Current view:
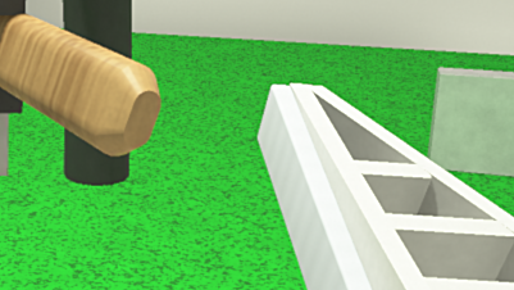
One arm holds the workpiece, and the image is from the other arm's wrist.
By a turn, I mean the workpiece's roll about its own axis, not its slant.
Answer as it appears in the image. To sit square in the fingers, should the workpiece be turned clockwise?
No
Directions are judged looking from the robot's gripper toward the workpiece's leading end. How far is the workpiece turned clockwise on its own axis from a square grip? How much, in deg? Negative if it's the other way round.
-19
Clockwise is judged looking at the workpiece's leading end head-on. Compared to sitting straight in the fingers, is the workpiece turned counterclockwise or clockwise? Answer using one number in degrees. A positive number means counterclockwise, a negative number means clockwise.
-19
